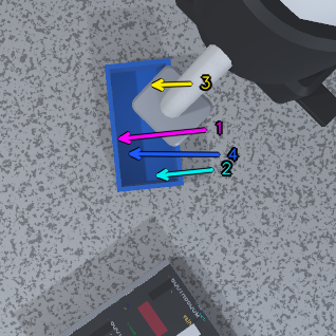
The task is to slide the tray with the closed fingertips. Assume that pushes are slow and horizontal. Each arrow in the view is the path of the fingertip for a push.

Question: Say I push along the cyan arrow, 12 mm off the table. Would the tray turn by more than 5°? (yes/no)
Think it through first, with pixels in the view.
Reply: The push goes from (211, 169) to (158, 175).
In the view, it goes mostly left.
The center of mass is at (143, 126).
The push's line passes below the center of mass.
Pushing left, below the center of mass, turns it clockwise.
Answer: yes
